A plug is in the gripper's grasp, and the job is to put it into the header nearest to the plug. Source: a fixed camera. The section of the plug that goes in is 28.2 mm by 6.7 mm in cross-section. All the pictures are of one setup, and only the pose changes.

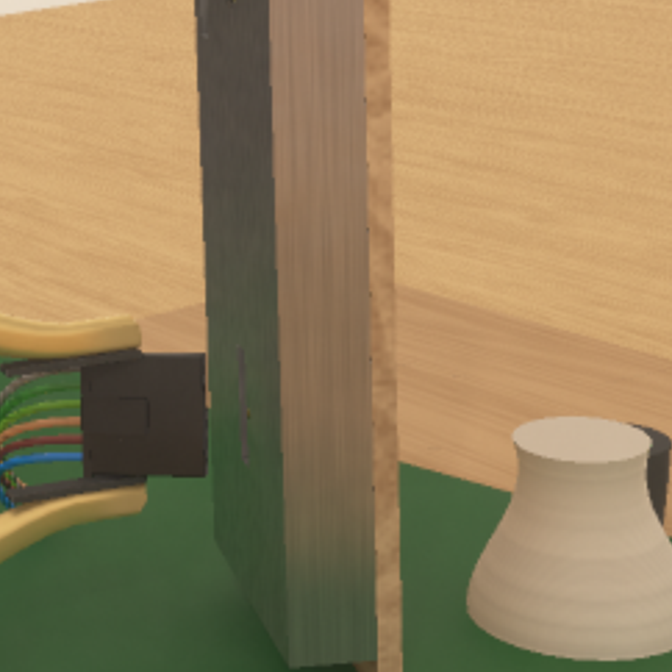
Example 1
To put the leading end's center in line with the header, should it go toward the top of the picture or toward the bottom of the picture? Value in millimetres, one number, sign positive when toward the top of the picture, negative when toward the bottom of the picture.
1.5
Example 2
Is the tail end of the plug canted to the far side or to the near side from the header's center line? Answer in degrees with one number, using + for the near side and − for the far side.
-19
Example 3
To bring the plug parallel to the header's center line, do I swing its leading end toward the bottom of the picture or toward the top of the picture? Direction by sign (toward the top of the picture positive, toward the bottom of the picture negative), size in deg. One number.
6
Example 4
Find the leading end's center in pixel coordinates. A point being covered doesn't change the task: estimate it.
(205, 415)
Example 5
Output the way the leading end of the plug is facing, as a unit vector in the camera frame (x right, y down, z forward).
[0.95, -0.02, -0.30]

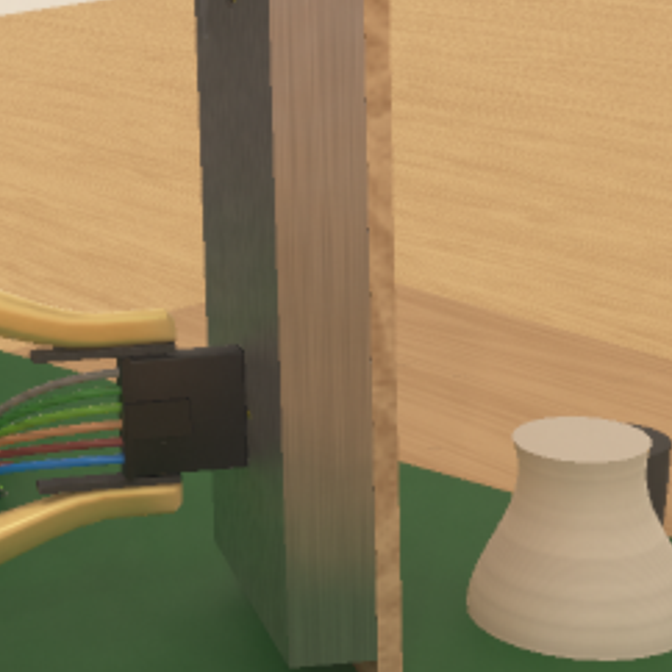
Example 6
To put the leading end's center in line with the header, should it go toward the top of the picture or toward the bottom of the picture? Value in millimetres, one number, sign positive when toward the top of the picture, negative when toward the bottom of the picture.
0.0
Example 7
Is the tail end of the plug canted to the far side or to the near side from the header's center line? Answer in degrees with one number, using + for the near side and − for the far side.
0
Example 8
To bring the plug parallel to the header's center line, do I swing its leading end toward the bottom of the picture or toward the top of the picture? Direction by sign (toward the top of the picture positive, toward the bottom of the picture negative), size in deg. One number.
0
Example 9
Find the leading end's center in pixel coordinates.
(242, 405)
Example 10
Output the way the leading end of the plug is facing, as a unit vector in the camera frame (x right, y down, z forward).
[1.00, -0.08, 0.04]

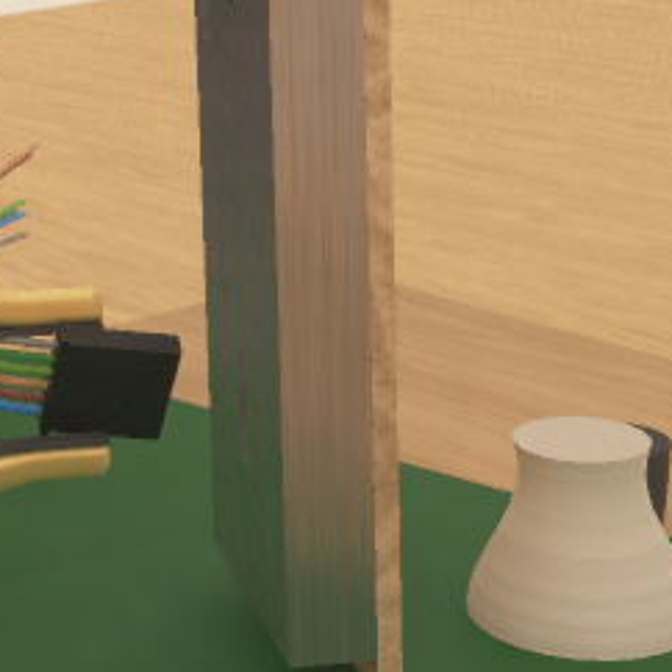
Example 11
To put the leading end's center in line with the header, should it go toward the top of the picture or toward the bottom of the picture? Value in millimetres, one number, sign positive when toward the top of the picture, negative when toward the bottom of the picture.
-5.4
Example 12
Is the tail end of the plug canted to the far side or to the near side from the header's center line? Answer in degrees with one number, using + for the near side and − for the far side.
3
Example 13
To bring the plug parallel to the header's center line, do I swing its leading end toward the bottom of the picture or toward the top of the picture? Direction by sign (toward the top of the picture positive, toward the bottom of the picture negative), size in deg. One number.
9
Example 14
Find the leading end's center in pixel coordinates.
(168, 388)
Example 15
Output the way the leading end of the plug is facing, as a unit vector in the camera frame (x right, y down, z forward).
[0.99, 0.09, 0.06]

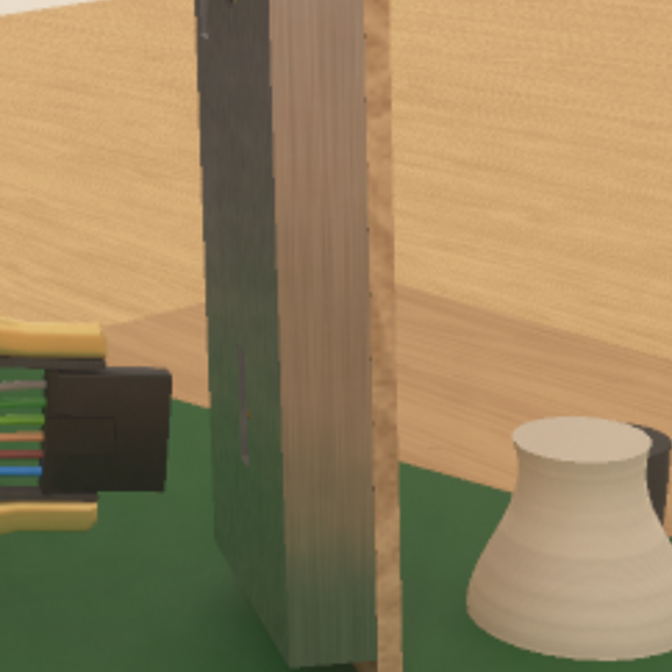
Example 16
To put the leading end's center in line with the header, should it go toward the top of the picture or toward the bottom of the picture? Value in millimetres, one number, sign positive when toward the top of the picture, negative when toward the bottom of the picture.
4.1
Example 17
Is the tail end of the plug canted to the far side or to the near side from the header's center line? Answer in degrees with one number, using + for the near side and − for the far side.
2
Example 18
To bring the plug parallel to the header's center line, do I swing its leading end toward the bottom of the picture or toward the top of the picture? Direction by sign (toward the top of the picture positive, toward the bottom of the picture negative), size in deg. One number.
5
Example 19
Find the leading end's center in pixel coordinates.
(166, 429)
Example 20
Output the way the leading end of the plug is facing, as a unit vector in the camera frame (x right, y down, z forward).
[1.00, 0.02, 0.07]

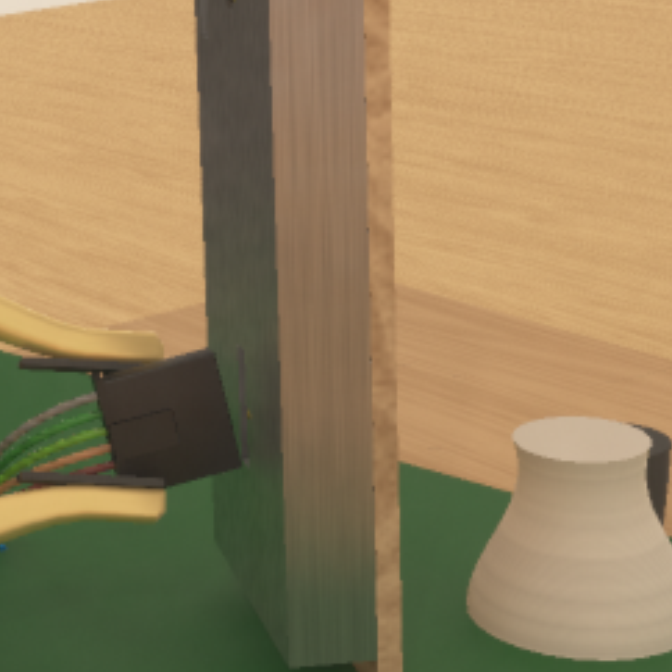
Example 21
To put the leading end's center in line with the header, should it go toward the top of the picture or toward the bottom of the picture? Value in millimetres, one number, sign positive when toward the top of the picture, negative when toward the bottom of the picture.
0.0
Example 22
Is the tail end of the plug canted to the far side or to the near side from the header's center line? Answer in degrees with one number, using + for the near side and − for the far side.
-2
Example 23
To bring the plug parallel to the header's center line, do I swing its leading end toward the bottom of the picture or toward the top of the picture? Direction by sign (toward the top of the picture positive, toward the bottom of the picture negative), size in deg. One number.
-10
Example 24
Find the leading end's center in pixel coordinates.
(225, 407)
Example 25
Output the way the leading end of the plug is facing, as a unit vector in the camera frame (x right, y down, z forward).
[0.97, -0.26, 0.02]

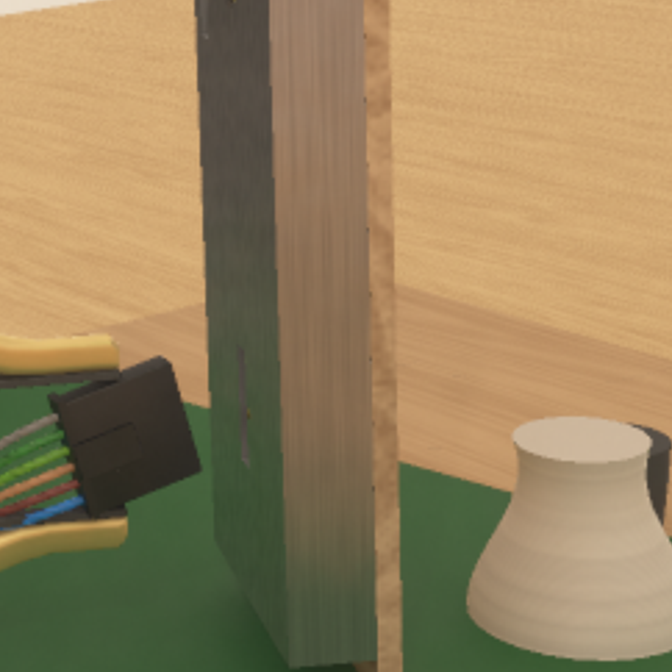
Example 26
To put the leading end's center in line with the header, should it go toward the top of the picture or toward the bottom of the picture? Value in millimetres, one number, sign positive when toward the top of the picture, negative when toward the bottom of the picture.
0.5
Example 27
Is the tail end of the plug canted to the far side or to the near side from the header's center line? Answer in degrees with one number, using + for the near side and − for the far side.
6
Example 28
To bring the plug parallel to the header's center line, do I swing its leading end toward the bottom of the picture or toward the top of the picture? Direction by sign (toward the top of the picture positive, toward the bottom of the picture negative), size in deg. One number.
-16
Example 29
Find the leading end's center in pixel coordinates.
(181, 413)
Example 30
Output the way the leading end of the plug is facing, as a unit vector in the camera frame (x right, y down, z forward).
[0.92, -0.34, 0.18]

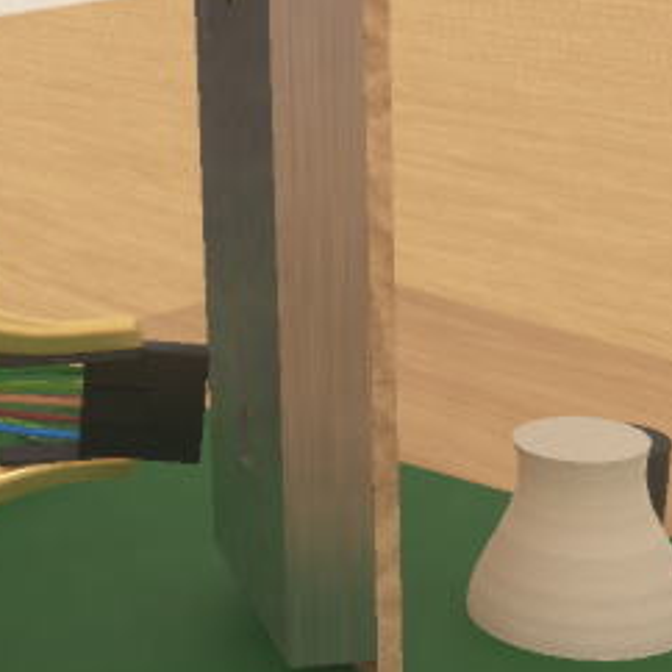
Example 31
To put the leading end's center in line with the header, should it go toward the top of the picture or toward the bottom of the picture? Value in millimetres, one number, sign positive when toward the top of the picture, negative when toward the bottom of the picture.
-1.0
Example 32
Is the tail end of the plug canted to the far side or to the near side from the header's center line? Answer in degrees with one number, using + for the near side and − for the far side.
-6
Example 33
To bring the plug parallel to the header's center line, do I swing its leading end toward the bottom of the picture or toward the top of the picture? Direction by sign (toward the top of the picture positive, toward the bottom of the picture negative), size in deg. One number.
9
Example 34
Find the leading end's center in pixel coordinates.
(204, 404)
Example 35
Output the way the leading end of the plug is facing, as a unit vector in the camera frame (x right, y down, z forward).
[0.99, 0.06, -0.09]

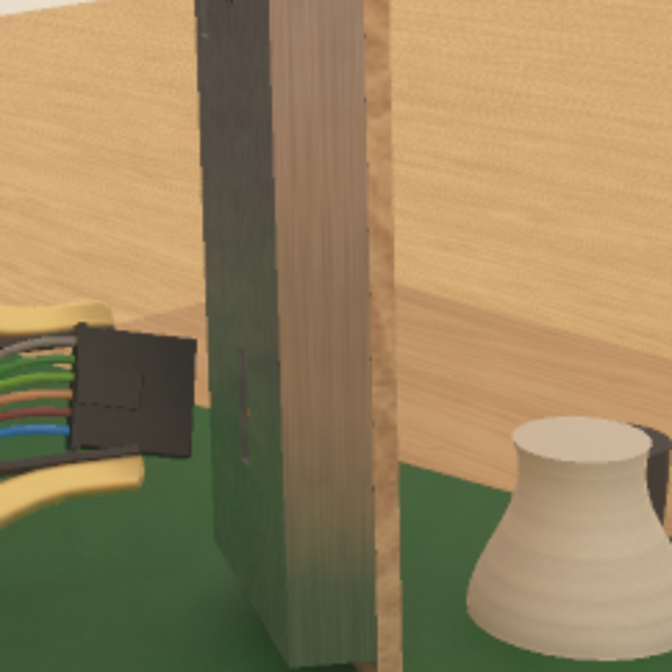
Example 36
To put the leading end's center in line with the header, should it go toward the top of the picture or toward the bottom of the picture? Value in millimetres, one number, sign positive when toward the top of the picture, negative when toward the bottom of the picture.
-2.5
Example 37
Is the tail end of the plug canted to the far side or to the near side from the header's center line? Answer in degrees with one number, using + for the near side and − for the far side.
4
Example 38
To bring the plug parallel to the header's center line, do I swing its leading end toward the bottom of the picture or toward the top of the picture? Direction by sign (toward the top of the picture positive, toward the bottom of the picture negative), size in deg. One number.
11
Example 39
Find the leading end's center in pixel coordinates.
(190, 399)
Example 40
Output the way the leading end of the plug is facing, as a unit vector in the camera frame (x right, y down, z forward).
[0.99, 0.12, 0.08]
